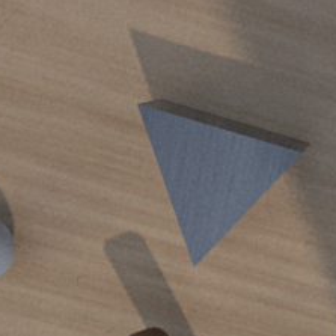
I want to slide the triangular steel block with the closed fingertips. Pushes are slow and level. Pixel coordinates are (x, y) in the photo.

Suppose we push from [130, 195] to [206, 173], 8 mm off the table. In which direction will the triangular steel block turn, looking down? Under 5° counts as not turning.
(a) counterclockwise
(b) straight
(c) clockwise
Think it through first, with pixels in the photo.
In the photo, it goes mostly right.
The center of mass is at [219, 171]. Projected to the push's height, it's at [223, 169].
The push's line passes through the center of mass.
Pushing right, through the center of mass, slides it with almost no turn.
Answer: b
